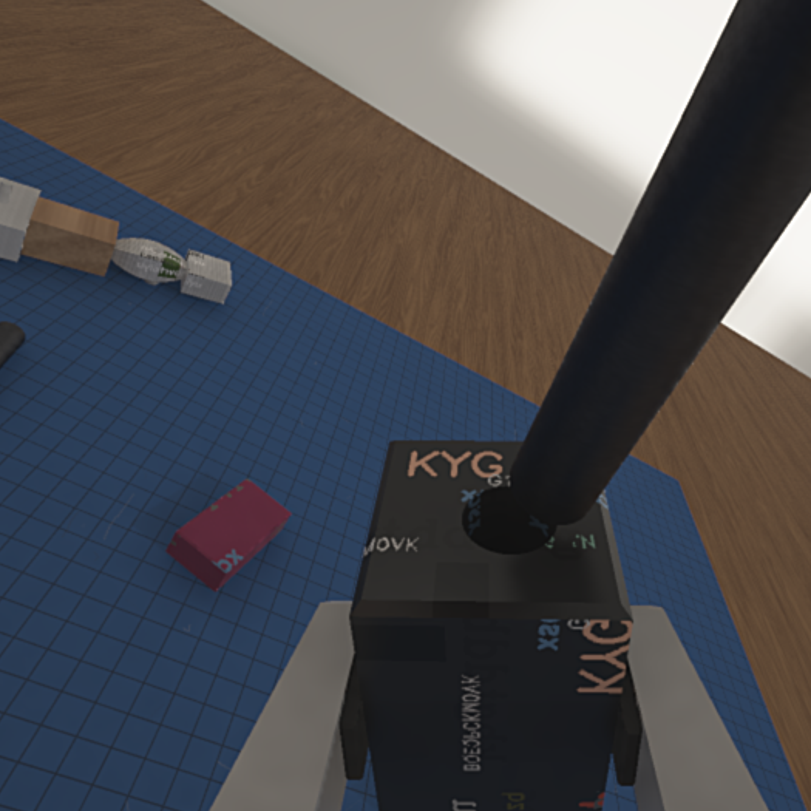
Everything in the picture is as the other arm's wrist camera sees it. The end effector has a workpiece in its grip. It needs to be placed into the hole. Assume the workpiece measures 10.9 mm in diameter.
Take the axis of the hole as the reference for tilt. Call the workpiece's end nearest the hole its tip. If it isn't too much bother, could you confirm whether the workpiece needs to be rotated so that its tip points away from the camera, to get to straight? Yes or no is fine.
No
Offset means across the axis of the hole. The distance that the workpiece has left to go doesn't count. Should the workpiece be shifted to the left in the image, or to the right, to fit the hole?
It should be shifted to the left.
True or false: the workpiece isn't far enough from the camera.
True
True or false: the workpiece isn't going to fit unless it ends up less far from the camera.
False
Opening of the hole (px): [509, 518]
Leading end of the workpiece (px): [551, 485]
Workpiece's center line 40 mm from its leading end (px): [706, 220]
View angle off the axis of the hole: 46°
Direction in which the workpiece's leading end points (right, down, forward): [-0.23, 0.68, 0.70]
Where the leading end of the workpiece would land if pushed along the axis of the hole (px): [549, 524]
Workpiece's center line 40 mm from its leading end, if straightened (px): [572, 155]
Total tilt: 22°
